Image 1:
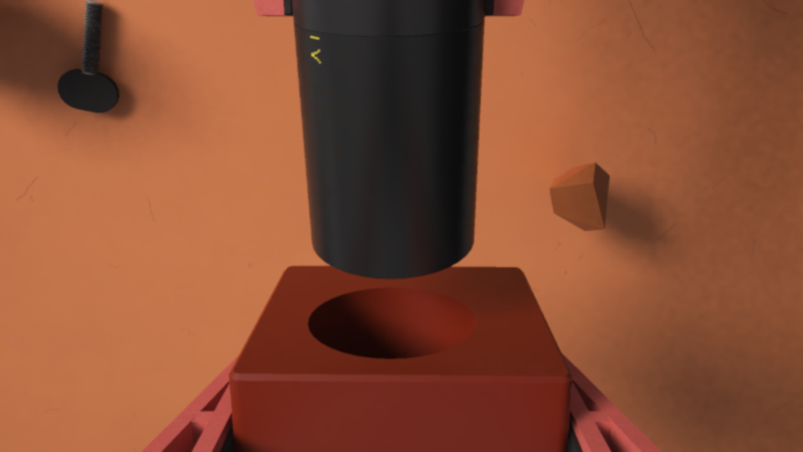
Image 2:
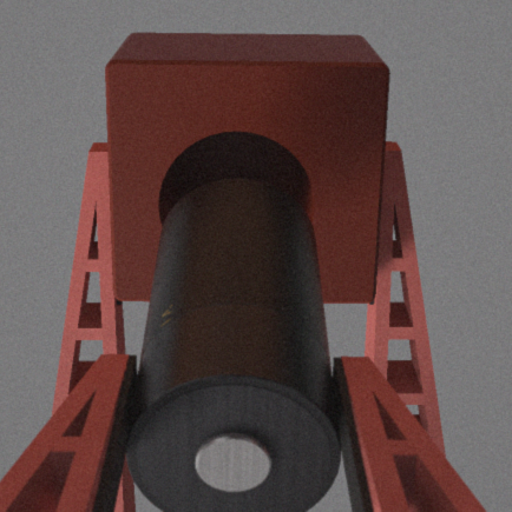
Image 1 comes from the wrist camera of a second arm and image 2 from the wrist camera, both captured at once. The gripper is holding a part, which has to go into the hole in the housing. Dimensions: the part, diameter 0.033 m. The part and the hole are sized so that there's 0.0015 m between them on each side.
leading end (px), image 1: [393, 237]
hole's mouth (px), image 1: [391, 318]
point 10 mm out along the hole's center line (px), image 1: [391, 275]
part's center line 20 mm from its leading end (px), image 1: [391, 144]
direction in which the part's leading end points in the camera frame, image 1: [0.01, 0.89, 0.46]
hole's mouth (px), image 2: [236, 206]
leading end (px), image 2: [237, 246]
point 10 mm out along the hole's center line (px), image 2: [236, 221]
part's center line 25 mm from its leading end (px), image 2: [236, 317]
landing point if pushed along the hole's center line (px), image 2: [238, 215]
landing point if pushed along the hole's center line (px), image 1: [393, 323]
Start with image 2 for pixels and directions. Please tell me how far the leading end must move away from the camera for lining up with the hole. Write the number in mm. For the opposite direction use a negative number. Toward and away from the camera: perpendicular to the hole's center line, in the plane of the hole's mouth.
-2.2
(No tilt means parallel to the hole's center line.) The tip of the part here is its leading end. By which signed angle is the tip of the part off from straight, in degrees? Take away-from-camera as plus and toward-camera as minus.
-11°
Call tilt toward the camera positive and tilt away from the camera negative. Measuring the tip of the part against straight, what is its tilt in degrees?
+11°
